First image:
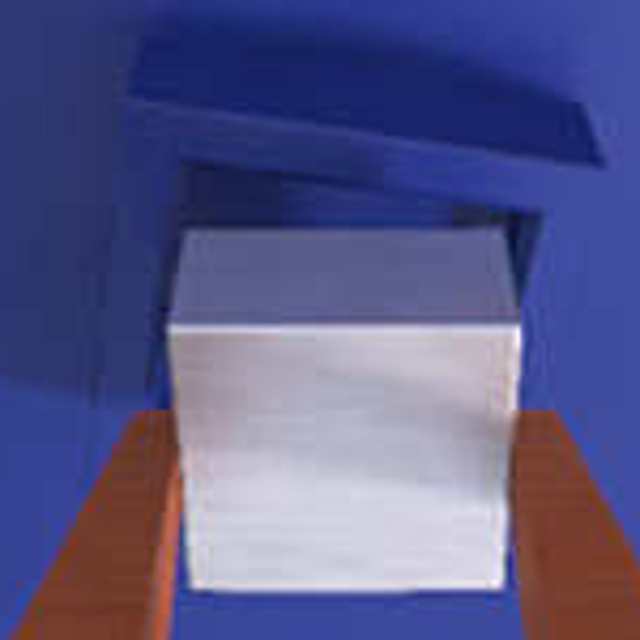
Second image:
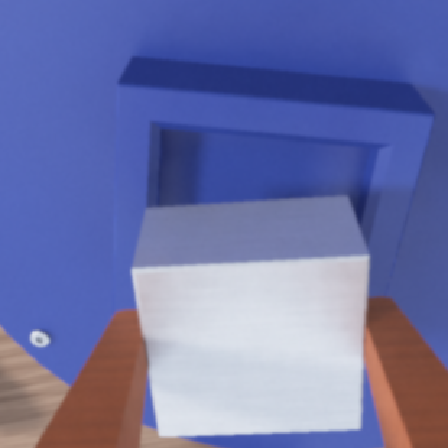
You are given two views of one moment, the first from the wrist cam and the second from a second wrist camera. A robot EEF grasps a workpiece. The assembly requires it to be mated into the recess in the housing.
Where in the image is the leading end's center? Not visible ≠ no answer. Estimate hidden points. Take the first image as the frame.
(344,360)
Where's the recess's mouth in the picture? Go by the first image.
(330,340)
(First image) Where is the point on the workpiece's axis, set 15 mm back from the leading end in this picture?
(344,430)
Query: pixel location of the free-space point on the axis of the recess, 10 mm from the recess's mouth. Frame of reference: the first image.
(331,382)
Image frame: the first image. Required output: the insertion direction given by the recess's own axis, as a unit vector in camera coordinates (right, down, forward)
[-0.03, -0.46, 0.89]
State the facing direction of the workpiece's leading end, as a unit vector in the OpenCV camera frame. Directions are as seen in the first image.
[-0.01, -0.46, 0.89]
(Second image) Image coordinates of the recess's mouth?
(256,238)
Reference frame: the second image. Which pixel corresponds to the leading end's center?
(250,284)
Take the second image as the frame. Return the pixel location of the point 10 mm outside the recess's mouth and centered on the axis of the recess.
(257,262)
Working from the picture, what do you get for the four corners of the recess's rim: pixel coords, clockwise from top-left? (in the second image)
(159,131), (380,153), (338,329), (150,311)
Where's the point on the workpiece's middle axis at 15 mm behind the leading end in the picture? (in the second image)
(253,329)
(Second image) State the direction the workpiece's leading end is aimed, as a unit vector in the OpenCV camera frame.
[0.03, -0.51, 0.86]
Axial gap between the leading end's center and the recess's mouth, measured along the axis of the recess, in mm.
11.2 mm
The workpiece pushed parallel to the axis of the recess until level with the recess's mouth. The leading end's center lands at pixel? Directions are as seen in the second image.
(249,255)
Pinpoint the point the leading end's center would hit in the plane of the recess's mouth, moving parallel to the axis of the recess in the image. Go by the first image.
(342,312)
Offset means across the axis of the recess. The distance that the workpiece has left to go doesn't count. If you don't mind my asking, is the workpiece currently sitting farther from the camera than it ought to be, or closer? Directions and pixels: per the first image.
closer
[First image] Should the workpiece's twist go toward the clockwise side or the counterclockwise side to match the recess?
clockwise
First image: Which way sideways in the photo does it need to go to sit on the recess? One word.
left
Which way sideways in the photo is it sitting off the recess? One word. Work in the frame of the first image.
right
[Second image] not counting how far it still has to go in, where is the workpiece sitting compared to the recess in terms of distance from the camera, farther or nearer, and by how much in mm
farther, 4.4 mm
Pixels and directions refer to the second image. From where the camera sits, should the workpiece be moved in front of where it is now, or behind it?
in front
